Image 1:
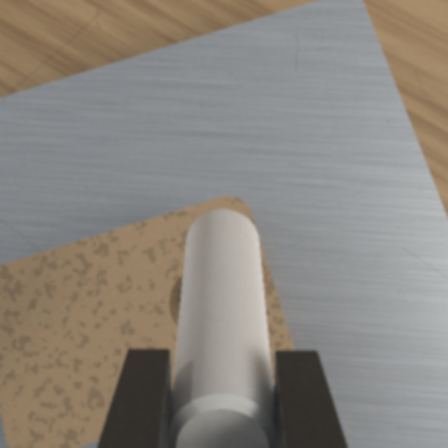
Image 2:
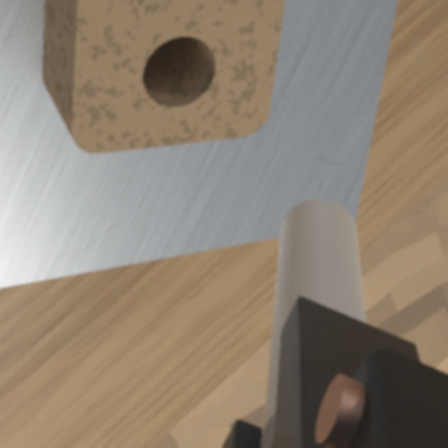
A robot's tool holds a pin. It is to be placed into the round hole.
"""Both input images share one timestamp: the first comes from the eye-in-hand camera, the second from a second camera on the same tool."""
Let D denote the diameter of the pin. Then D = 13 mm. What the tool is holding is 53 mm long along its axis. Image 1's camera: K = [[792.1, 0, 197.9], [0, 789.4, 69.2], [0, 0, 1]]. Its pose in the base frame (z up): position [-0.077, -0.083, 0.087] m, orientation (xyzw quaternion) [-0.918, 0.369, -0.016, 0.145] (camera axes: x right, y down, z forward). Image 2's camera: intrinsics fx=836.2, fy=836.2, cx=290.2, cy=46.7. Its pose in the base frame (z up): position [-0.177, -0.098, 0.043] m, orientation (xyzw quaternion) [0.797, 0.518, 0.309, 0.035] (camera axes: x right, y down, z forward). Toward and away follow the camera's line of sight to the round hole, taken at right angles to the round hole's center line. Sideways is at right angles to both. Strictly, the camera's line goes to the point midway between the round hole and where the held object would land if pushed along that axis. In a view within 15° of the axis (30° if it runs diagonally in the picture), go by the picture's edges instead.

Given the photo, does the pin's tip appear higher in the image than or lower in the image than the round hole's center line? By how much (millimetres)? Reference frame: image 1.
11.2 mm higher
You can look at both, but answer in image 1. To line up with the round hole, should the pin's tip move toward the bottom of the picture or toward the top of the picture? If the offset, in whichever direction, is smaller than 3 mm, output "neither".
Down
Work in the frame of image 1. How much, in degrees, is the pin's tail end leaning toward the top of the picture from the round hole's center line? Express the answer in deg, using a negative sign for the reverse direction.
-31
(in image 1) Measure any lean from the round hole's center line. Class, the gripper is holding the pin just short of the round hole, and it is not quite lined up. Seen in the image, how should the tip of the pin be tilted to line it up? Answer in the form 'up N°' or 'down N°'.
down 31°
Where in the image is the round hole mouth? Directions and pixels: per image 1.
(203, 302)
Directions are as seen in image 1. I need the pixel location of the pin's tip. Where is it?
(222, 239)
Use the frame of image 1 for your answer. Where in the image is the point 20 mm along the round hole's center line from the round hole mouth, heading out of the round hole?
(196, 303)
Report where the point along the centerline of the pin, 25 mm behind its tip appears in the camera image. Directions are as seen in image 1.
(222, 315)
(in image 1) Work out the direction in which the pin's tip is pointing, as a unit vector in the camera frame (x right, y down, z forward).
[0.03, -0.25, 0.97]
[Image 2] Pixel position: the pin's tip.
(318, 230)
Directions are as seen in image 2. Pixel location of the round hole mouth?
(180, 72)
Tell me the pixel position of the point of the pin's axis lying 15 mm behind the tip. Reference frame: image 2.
(318, 275)
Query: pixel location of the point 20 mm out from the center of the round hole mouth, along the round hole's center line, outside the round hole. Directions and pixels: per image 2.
(217, 114)
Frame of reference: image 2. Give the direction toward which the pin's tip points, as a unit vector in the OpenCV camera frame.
[0.03, -0.25, 0.97]
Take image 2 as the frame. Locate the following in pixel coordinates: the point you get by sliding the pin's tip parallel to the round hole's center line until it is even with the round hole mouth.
(214, 111)
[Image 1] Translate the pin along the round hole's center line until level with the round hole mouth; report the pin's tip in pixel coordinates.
(232, 253)
